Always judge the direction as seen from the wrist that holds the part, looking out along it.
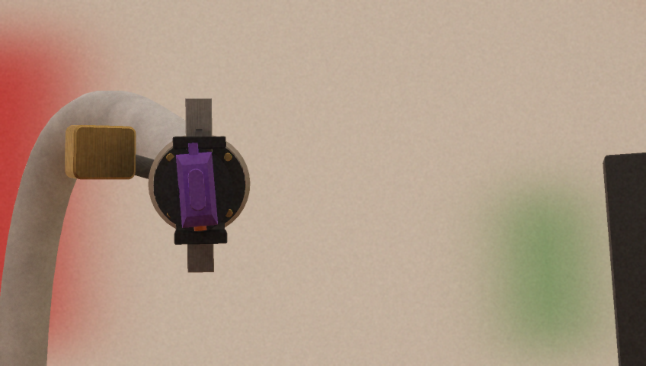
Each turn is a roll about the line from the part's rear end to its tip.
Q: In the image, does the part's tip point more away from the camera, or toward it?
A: toward
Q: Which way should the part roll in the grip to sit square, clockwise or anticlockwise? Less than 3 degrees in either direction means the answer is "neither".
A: anticlockwise
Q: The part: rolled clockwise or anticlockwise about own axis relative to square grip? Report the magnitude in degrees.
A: 4 degrees clockwise
